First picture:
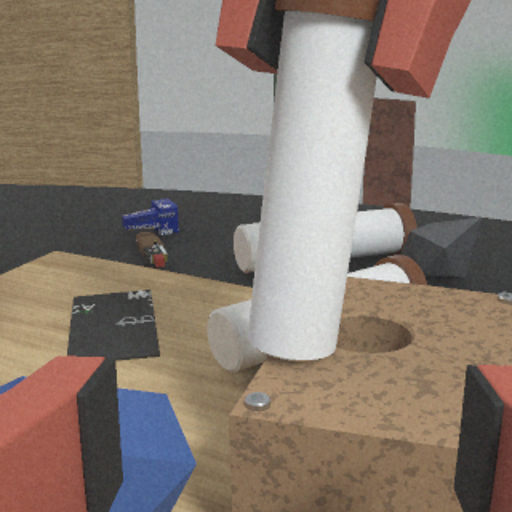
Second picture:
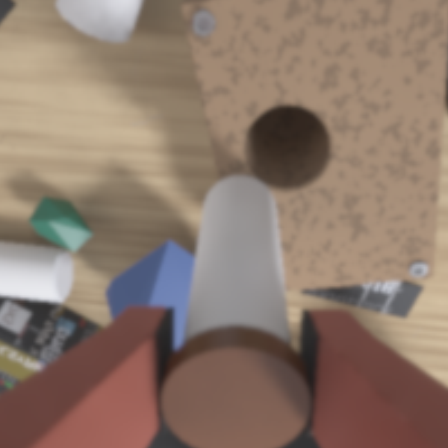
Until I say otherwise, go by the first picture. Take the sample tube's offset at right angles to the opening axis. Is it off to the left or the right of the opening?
left
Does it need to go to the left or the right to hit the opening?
right
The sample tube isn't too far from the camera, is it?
No, it isn't.
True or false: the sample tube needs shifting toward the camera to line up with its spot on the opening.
False
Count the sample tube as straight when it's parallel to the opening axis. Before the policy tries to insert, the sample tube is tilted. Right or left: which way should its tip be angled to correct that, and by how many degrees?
Right, 6 degrees
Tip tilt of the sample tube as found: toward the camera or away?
As found, the tip is tilted 3° toward the camera.
